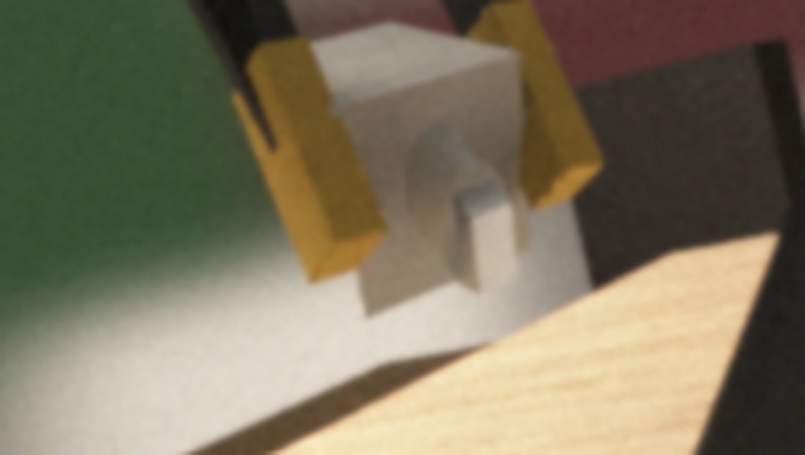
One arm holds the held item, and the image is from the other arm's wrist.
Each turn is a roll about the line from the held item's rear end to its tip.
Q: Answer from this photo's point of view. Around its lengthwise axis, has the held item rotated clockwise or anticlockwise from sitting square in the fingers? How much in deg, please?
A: 7° anticlockwise
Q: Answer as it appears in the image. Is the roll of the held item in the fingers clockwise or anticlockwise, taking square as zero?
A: Anticlockwise
